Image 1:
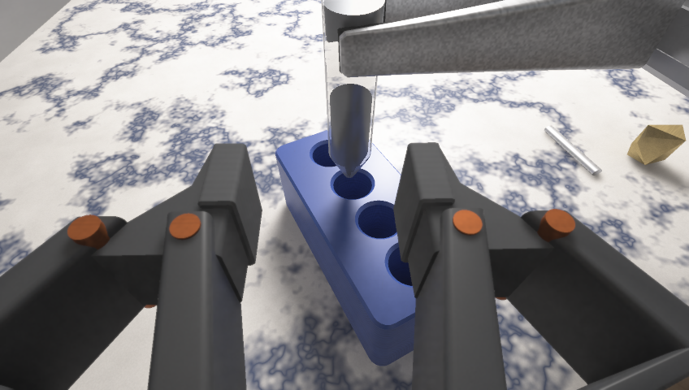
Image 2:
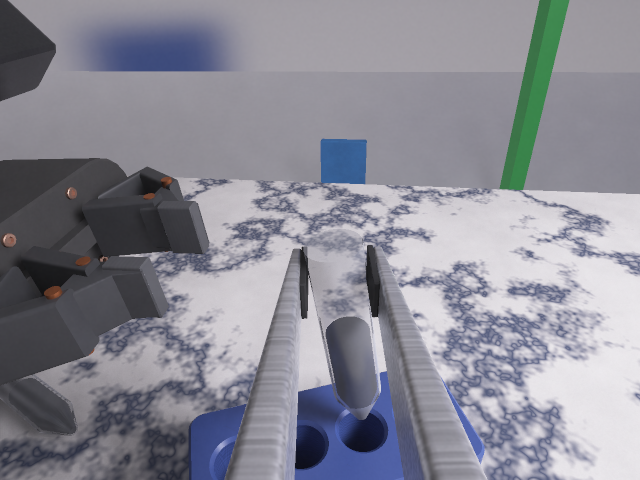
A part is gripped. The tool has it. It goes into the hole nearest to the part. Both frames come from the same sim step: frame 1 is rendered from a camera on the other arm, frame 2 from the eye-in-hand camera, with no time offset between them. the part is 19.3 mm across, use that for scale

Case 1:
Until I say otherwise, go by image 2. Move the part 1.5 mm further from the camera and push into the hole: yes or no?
No. That move goes the wrong way. Swing the part's top 7° to the right, pivoting on its lower end. Shift the part 1.5 mm nearer to the camera. Then slide it straight in.
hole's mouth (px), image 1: (352, 182)
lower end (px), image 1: (349, 174)
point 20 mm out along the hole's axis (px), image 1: (352, 153)
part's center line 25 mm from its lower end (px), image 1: (350, 139)
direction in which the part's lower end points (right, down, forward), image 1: [0.00, 0.58, 0.81]
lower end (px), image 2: (361, 415)
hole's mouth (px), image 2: (361, 428)
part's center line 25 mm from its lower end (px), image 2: (354, 375)
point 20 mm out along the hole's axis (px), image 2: (362, 397)
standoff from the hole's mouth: 6.8 mm
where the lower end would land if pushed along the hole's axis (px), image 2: (361, 425)
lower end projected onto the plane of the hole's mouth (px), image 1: (349, 183)
